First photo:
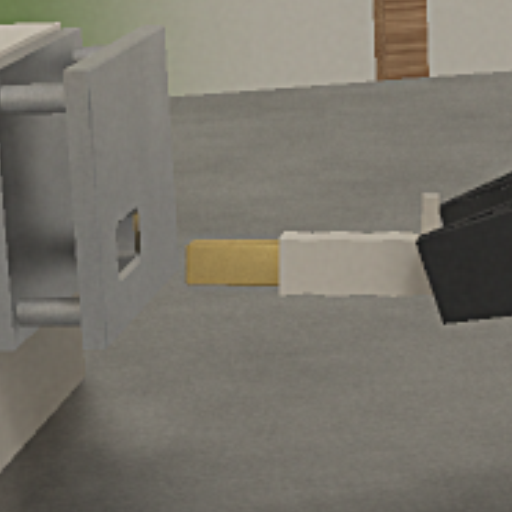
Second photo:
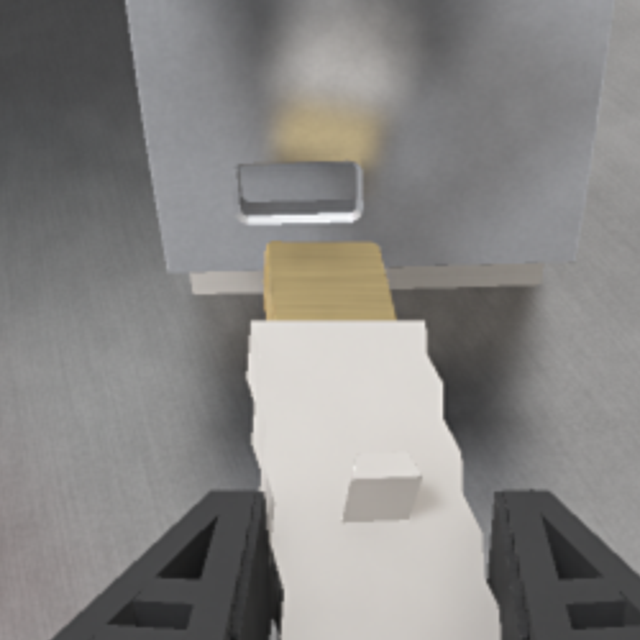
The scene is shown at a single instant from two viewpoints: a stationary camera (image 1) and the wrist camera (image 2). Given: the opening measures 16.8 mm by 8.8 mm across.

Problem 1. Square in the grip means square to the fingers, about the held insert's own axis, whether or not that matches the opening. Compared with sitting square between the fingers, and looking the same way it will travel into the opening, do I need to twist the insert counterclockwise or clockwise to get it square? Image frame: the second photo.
counterclockwise
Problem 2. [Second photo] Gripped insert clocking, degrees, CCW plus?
-9°
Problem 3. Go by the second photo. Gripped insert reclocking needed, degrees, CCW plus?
+9°
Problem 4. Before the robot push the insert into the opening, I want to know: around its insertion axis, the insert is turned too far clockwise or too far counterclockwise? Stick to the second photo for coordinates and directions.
Too far clockwise
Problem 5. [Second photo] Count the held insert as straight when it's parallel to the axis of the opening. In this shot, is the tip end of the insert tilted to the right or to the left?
It's tilted to the left.
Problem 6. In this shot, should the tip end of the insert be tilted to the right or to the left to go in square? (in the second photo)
It should be tilted to the right.
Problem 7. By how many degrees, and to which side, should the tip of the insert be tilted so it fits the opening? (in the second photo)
6° to the right
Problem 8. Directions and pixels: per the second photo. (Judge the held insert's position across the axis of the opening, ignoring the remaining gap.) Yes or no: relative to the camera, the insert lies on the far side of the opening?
Yes
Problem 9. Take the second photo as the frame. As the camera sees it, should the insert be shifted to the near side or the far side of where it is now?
the near side
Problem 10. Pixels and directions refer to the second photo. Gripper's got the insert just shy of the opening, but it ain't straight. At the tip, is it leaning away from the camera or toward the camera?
Toward
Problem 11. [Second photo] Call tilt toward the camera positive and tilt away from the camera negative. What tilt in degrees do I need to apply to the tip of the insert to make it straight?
-2°
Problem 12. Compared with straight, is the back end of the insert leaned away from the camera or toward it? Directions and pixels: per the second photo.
Away from the camera
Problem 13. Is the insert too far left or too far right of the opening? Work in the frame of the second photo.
right
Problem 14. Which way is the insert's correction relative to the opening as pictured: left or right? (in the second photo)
Left
